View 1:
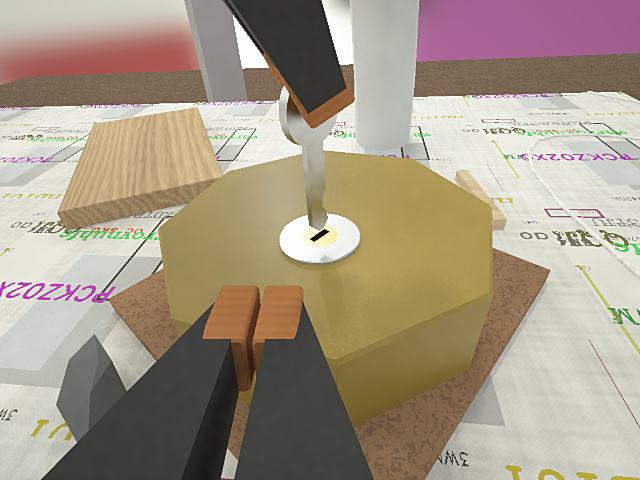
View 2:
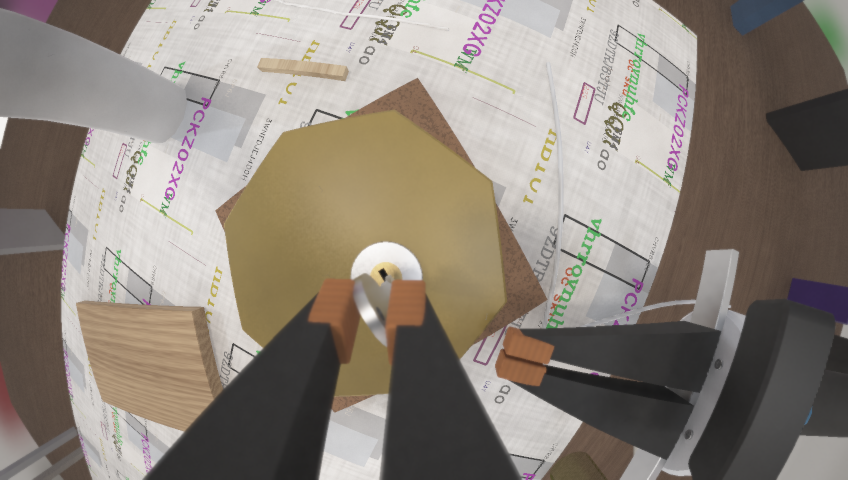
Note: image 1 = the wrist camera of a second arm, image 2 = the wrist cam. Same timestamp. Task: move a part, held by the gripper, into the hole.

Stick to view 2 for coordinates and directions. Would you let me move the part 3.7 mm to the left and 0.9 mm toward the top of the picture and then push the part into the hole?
Yes. It's already straight, so go ahead.

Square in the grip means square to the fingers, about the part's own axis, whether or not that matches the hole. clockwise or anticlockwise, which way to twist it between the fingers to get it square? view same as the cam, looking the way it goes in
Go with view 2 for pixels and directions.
clockwise

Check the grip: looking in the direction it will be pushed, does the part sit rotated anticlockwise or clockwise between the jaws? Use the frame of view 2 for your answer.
It sits rotated anticlockwise between the jaws.
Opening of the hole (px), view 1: (319, 235)
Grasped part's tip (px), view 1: (319, 228)
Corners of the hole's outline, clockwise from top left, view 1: (308, 239), (324, 228), (330, 231), (314, 242)
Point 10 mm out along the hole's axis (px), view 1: (318, 213)
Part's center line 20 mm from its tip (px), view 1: (315, 178)
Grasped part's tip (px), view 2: (393, 282)
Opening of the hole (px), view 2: (386, 278)
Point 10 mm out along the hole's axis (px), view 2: (383, 282)
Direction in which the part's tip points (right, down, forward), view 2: [0.00, -0.04, 1.00]
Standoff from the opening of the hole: 5.9 mm
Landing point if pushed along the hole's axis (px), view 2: (394, 280)
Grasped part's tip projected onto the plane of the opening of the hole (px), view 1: (320, 241)

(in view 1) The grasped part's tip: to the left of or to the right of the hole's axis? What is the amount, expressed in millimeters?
0.0 mm
